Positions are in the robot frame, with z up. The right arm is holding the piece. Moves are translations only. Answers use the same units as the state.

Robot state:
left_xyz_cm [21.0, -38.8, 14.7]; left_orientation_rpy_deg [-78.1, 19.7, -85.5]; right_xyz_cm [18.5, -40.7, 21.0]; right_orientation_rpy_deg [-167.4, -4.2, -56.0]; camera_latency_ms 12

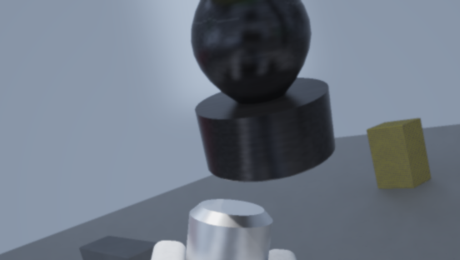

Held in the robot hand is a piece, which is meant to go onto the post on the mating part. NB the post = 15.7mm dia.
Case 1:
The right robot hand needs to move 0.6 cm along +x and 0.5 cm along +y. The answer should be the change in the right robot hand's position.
[0.6, 0.5, 0.0]
